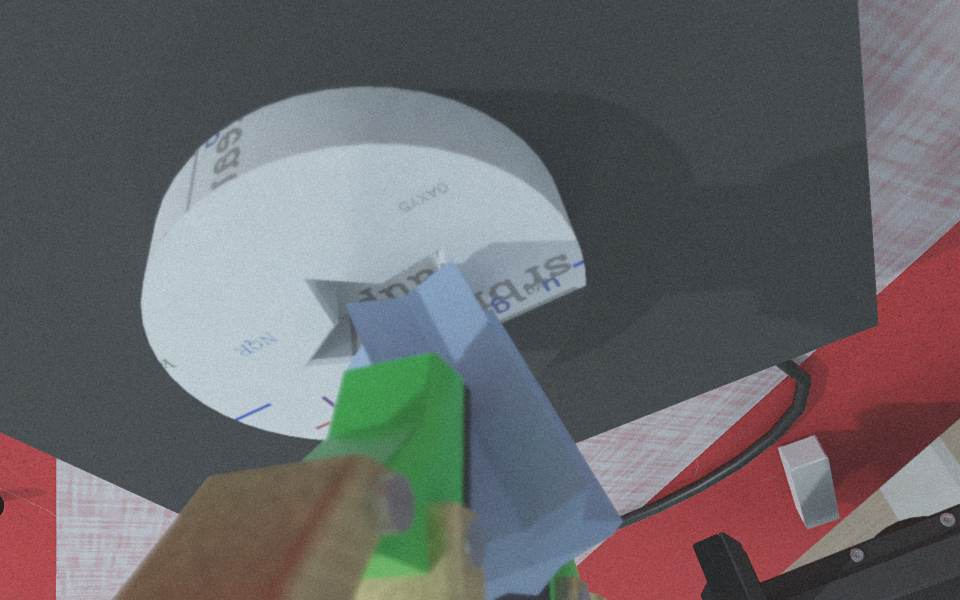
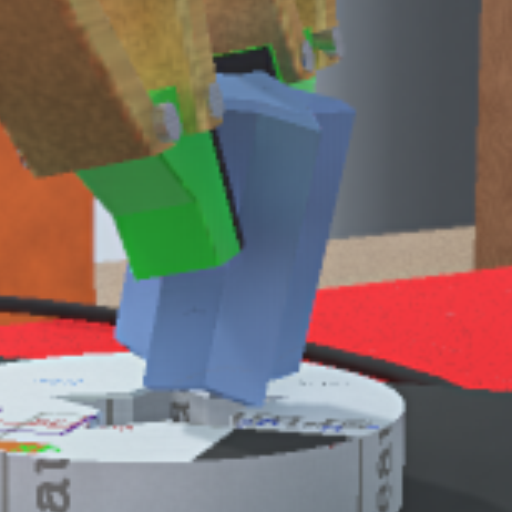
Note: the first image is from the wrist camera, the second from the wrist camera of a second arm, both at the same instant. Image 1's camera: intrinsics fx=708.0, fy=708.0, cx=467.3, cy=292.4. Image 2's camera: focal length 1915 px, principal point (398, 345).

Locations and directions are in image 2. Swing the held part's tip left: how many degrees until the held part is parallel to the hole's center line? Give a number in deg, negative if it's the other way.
-10
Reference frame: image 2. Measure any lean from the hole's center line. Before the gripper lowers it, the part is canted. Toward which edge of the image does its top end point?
Right
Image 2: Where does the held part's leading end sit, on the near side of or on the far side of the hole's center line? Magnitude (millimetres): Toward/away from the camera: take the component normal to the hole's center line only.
1.4 mm to the far side
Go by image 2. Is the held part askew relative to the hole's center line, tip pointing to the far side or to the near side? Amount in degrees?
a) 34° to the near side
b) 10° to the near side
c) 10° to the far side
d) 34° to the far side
c
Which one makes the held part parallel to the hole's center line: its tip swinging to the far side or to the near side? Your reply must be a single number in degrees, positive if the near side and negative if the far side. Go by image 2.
10
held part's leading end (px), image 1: (411, 323)
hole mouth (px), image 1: (395, 324)
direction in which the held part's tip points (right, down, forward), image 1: [-0.40, -0.67, 0.62]
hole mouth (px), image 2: (168, 404)
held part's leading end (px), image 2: (204, 373)
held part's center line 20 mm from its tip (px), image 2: (231, 238)
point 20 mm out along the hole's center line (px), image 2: (168, 260)
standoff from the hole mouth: 4.0 mm
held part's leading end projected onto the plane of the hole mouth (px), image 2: (204, 402)
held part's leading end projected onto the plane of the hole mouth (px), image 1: (408, 303)
